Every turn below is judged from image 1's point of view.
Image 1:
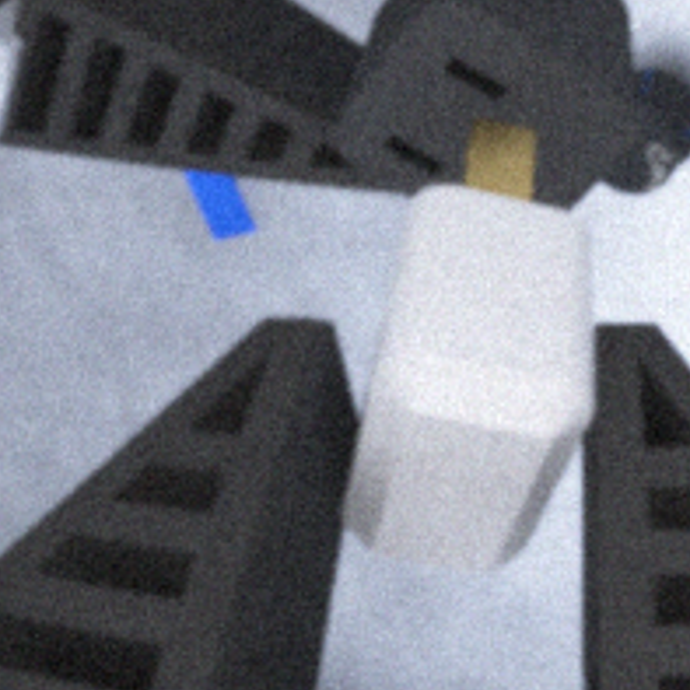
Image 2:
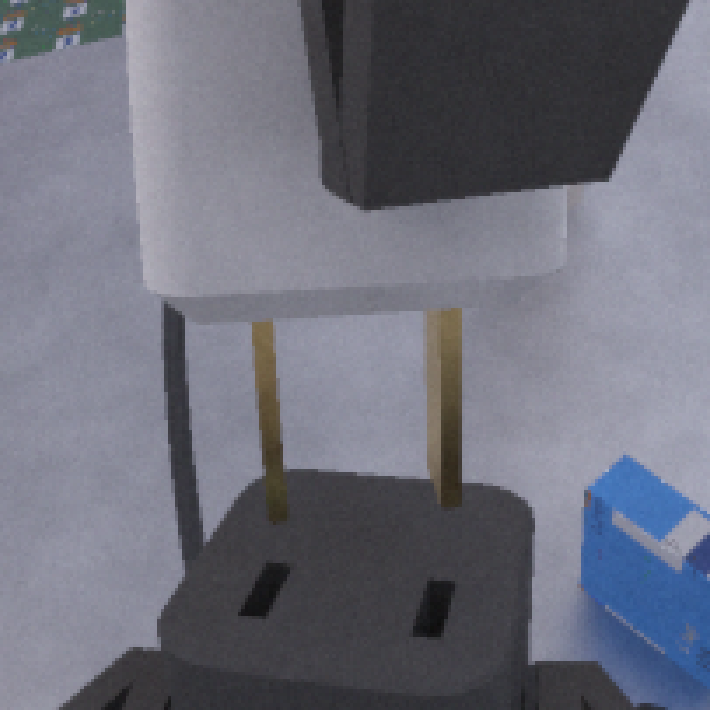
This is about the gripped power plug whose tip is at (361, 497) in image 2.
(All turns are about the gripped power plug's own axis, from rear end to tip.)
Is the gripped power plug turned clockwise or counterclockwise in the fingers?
Clockwise
